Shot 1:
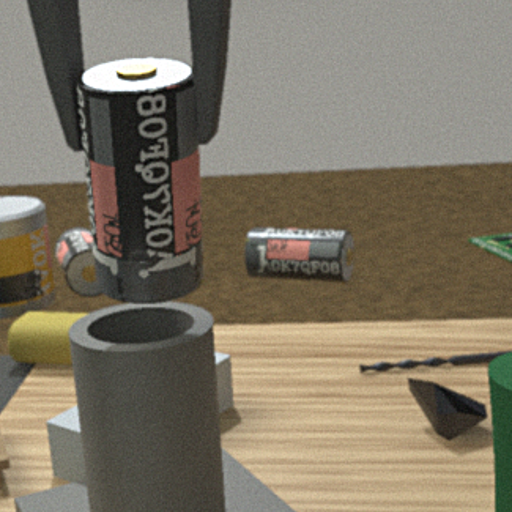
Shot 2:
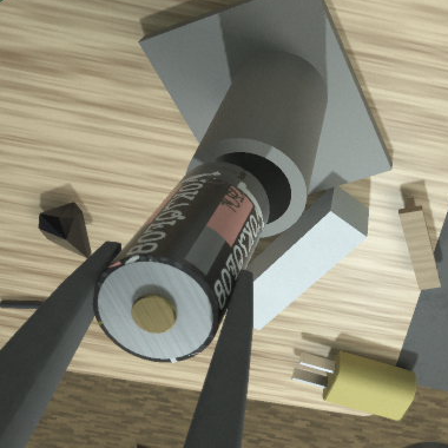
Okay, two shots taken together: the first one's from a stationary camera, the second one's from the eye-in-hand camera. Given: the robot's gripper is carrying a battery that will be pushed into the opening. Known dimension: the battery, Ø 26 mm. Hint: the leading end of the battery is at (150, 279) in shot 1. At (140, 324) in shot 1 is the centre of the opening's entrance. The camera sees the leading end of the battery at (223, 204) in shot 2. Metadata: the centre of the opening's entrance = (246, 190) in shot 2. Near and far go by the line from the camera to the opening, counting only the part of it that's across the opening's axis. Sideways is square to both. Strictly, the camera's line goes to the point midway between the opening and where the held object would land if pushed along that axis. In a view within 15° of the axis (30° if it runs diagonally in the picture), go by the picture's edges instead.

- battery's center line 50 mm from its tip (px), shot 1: (136, 73)
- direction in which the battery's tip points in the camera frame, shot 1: [0.07, 0.87, 0.48]
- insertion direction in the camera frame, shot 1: [0.09, 0.95, 0.31]
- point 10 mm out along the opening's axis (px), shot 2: (238, 210)
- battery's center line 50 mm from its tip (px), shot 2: (155, 311)
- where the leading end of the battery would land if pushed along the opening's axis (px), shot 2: (233, 178)
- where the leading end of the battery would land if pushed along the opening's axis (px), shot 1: (154, 329)
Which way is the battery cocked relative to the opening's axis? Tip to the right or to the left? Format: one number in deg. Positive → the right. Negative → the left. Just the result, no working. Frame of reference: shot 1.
-1
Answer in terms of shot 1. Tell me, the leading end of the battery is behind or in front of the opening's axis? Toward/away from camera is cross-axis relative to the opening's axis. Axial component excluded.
in front
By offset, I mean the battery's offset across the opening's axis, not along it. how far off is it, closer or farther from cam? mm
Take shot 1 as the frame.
closer, 4.1 mm
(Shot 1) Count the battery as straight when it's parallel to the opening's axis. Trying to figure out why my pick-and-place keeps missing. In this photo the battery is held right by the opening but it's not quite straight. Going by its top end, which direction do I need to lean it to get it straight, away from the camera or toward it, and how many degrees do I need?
Away from the camera, 11°
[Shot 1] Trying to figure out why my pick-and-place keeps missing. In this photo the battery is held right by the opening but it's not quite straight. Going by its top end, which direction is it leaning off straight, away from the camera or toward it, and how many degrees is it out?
Toward the camera, 11°
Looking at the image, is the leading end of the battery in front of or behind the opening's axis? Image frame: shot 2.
in front
